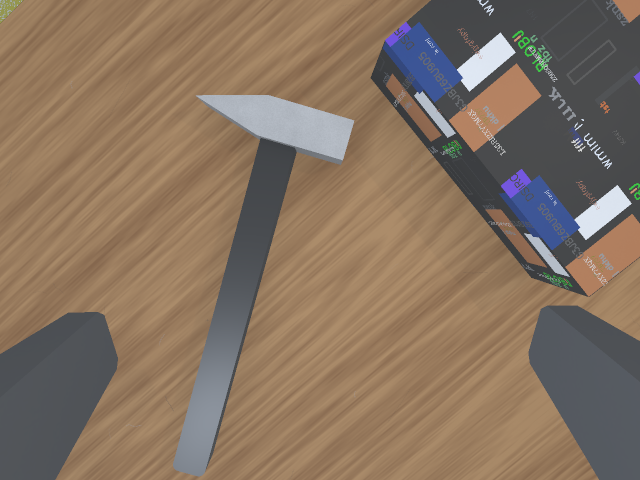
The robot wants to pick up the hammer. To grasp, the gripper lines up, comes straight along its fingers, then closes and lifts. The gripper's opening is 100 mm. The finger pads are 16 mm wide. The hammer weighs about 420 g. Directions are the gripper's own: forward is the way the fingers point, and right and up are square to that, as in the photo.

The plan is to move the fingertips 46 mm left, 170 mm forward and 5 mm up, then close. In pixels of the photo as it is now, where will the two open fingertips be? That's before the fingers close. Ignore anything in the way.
(171, 158) and (326, 156)

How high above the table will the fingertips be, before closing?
11 mm

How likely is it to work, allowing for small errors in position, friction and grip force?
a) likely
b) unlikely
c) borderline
b
